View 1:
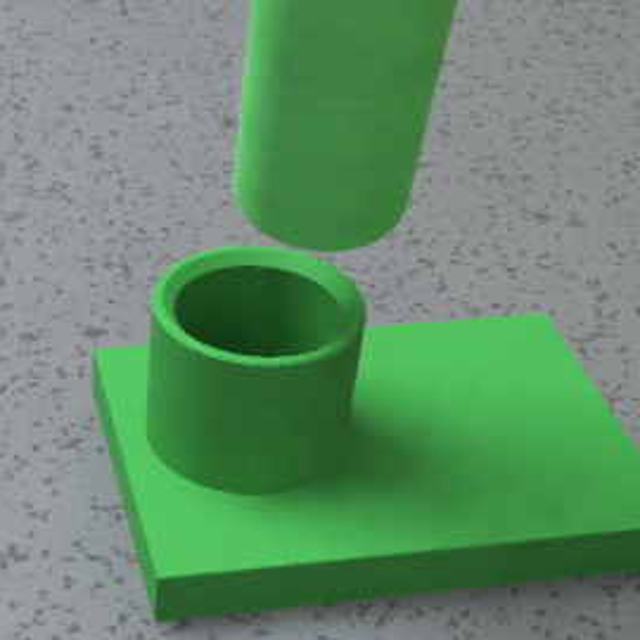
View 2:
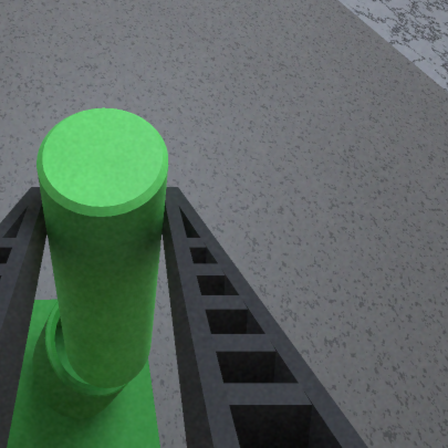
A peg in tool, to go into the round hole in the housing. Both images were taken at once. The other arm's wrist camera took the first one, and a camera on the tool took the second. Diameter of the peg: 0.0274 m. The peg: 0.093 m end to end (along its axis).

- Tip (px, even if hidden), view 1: x=319, y=192
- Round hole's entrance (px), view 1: x=259, y=300
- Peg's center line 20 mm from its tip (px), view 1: x=337, y=91
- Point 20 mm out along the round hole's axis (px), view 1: x=271, y=192
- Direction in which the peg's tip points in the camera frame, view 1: [0.00, 0.51, 0.86]
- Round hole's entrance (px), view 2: x=95, y=336
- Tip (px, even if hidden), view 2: x=108, y=339
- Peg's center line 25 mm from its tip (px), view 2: x=107, y=303
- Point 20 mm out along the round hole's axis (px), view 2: x=109, y=313
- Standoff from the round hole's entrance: 20.2 mm
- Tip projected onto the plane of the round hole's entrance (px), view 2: x=93, y=360
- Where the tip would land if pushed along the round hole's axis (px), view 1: x=305, y=302

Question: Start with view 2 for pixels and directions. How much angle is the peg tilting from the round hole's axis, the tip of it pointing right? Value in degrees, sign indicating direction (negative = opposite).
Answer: 15

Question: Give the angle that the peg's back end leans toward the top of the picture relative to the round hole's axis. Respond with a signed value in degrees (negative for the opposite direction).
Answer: 2

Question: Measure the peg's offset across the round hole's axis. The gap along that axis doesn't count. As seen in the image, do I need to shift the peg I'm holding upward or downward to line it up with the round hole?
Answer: upward

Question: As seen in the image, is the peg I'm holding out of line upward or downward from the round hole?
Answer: downward

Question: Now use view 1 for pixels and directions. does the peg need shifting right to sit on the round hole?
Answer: no
